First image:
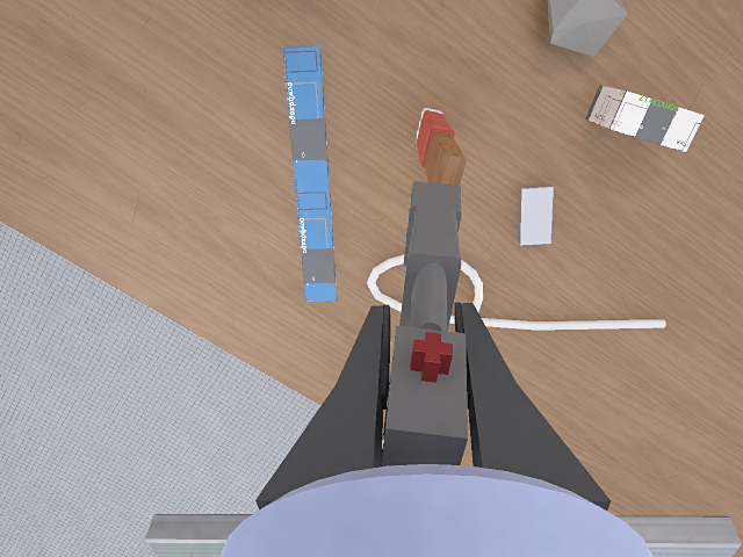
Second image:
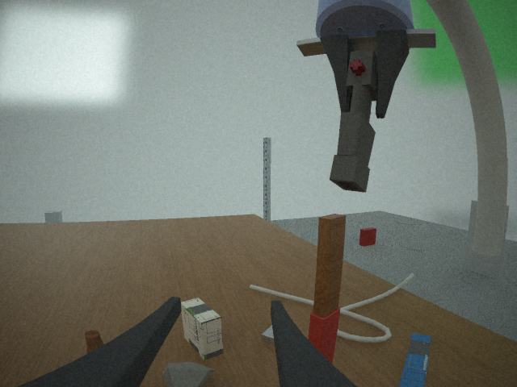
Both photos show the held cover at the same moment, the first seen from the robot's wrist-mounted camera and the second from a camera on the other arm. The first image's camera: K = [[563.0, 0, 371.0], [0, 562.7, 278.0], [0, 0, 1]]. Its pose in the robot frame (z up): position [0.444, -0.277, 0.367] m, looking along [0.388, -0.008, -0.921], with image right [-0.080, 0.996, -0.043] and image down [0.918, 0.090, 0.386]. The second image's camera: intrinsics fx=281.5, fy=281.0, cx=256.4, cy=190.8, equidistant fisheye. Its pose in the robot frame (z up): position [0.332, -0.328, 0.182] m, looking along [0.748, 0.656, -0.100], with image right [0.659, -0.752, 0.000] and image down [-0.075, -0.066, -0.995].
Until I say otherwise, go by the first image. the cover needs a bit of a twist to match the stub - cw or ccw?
cw
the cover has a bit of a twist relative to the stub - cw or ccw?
ccw
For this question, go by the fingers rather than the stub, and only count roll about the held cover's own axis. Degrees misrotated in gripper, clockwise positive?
+8°
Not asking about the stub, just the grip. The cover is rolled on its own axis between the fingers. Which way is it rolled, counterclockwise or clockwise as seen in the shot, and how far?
Clockwise, 8°
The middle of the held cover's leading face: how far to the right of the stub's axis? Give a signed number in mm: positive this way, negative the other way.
-7
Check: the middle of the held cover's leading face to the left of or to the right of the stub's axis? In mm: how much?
7 mm left
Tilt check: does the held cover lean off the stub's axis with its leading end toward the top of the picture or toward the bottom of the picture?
Up
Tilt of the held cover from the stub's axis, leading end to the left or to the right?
Right
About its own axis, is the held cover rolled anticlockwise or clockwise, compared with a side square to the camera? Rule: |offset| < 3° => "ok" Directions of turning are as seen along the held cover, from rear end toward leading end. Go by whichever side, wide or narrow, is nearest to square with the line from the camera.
Clockwise
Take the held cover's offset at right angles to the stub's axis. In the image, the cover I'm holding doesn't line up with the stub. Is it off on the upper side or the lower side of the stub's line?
lower
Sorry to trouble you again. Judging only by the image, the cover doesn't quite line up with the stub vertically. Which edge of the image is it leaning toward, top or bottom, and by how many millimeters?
Bottom, 8 mm
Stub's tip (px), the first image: [448, 179]
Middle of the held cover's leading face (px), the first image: [432, 213]
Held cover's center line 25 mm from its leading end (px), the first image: [430, 256]
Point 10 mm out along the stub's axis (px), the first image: [451, 185]
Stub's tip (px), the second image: [332, 216]
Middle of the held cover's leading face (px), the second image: [348, 186]
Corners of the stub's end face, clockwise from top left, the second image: [318, 217], [334, 213], [346, 215], [330, 219]
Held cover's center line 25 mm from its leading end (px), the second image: [354, 150]
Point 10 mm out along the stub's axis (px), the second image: [333, 200]
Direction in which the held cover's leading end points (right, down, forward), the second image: [-0.24, 0.96, -0.12]
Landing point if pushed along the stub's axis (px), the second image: [347, 215]
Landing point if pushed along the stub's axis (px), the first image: [429, 199]
